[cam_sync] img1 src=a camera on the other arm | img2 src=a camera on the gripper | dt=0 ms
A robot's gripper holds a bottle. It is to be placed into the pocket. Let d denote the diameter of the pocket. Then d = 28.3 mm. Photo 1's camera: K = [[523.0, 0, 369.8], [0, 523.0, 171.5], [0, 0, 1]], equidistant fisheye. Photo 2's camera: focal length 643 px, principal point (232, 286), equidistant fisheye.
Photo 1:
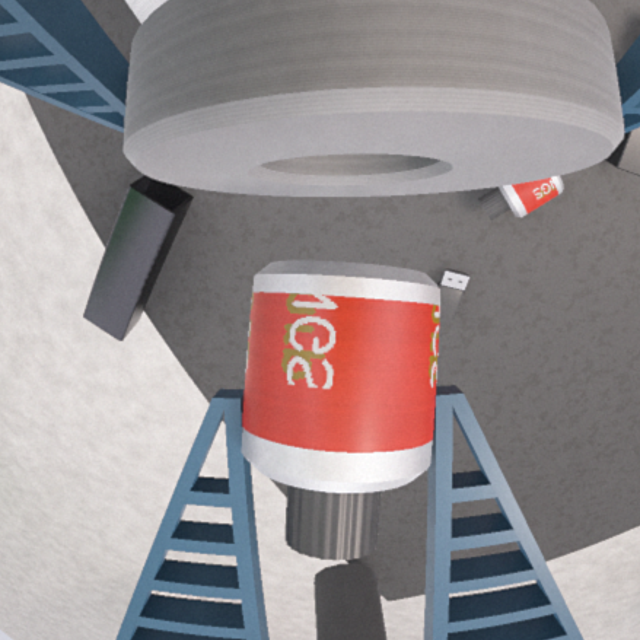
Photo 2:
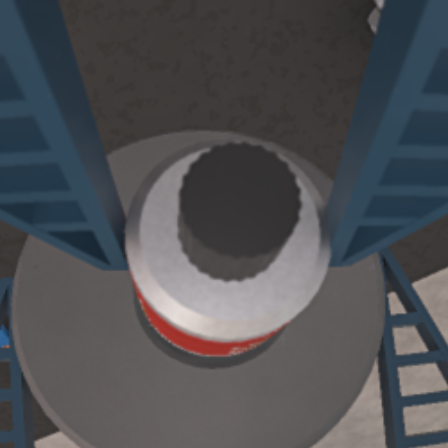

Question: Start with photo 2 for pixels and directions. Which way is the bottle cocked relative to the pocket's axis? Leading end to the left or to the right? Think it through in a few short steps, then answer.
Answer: Leading end at (215, 278)
30 mm back along its center line: (231, 227)
If it were straight, that would be at (206, 196)
The difference has a component of 21.1 px to the right
At about 8.02 px/mm, that's 21.1 / 8.02 = 2.6 mm
Its back end leans asin(2.6 / 30) = 5° that way, so its leading end points to the left
So: left

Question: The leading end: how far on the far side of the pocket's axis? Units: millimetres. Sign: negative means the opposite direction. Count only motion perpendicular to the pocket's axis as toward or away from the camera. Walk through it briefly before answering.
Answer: Photo 2: leading end at (215, 278), pocket at (213, 289)
Photo 1: leading end at (348, 271), pocket at (350, 172)
Let g be the gap along the axis, d the offset away from photo 2's camera, and s the offset to the right in photo 2
s ≈ 0.5 mm
In photo 2 it looks 1.7 mm out along the axis: 0.33 g + 0.94 d - 0.01 s = 1.7
In photo 1 it looks 14.3 mm out along the axis: 0.99 g + 0.15 d + 0.01 s = 14.3
Solving: g = 15.0 mm, d = -3.4 mm
So: -3.4

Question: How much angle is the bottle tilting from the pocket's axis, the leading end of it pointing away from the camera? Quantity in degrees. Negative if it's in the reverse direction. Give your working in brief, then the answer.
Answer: Leading end at (215, 278)
30 mm back along its center line: (231, 227)
If it were straight, that would be at (206, 196)
The difference has a component of 32.6 px nearer to the camera
At about 7.18 px/mm, that's 32.6 / 7.18 = 4.5 mm
Its back end leans asin(4.5 / 30) = 9° that way, so its leading end points further from the camera
So: +9
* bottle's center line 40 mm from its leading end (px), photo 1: (331, 535)
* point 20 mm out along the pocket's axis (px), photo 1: (354, 303)
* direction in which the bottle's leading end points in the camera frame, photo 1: [0.06, -0.95, 0.29]
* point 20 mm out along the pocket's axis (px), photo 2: (208, 248)
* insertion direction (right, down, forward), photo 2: [0.01, 0.33, 0.94]
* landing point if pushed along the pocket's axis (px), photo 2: (218, 306)
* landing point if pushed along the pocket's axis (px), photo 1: (345, 169)
